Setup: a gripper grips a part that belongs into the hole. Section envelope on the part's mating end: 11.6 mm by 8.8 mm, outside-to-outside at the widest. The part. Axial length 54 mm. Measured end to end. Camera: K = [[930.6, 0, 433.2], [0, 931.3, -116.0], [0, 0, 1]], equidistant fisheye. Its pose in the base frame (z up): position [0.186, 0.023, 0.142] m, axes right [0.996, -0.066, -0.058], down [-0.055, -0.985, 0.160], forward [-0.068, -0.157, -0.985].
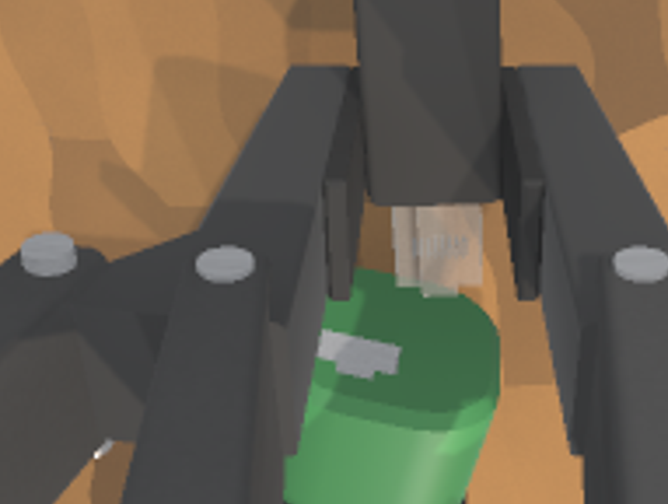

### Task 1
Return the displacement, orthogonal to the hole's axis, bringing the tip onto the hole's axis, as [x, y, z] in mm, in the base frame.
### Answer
[-8.0, 2.3, -1.3]
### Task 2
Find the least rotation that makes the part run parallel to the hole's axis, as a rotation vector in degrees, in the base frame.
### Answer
[-3, 1, -14]
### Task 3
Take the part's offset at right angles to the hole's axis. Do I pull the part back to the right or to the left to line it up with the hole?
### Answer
left
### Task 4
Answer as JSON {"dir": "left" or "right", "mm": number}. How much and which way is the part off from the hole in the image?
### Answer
{"dir": "right", "mm": 8.4}
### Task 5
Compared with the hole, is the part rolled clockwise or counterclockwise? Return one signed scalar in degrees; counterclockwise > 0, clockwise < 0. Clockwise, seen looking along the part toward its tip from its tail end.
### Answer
3.3
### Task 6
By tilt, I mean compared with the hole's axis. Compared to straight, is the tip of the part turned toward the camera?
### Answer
No
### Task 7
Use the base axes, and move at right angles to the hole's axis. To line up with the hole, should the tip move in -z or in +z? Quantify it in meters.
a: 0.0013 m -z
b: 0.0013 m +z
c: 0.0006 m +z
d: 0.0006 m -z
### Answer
a
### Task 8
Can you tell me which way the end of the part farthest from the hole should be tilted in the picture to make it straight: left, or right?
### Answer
Right
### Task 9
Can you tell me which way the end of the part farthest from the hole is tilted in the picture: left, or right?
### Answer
Left
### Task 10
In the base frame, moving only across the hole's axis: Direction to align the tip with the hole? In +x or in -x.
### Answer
-x
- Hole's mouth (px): [358, 352]
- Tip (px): [440, 273]
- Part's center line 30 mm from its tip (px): [431, 79]
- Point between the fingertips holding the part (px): [433, 115]
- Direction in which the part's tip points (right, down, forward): [0.04, 0.98, 0.22]
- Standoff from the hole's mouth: 0.0181 m
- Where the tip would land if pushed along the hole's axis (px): [413, 369]
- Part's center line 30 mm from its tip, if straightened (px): [491, 80]
